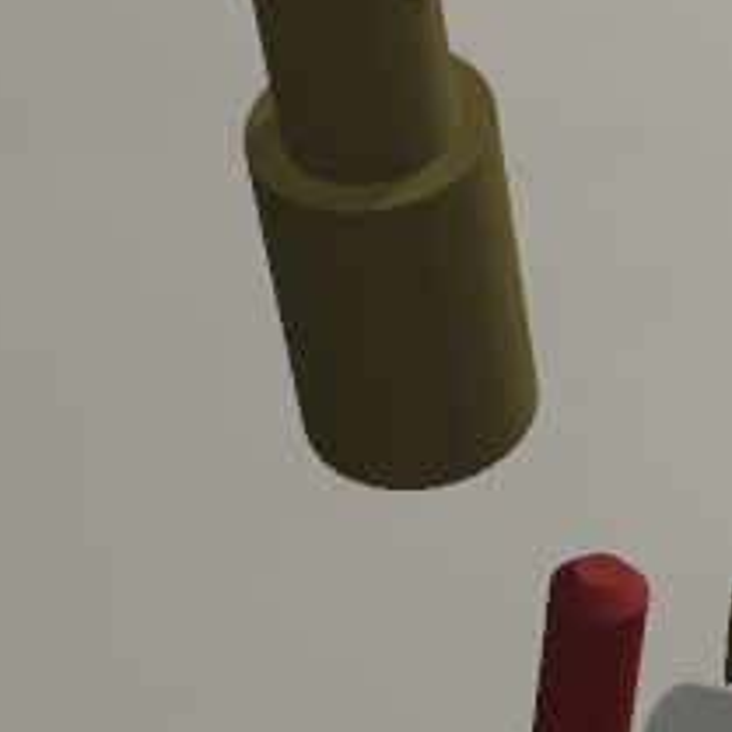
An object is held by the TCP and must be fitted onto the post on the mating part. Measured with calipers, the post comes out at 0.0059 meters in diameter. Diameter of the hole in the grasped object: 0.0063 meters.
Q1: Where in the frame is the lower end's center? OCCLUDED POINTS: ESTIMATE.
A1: (420,406)
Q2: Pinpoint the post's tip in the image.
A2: (601,570)
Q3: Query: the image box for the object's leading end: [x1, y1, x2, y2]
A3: [303, 322, 538, 493]
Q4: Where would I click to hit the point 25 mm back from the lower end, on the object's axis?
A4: (361,76)
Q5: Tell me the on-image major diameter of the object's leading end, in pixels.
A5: 237 px
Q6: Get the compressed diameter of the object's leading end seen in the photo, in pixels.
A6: 168 px
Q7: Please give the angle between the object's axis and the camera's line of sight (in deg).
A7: 44.3°
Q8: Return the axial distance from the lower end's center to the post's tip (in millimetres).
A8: 11.4 mm
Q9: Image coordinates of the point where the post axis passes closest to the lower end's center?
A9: (621,416)
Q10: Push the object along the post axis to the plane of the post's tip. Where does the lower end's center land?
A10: (407,560)
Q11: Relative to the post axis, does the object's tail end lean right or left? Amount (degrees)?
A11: left, 10.3°
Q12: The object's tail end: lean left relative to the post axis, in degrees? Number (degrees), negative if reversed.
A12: 10.3
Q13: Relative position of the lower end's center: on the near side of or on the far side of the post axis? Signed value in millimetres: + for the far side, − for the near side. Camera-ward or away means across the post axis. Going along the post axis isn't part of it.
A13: -1.0
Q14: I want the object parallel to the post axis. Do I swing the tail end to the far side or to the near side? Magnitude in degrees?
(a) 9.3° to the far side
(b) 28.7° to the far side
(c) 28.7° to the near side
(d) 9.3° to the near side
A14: a
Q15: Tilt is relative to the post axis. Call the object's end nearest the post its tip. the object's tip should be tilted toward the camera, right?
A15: yes
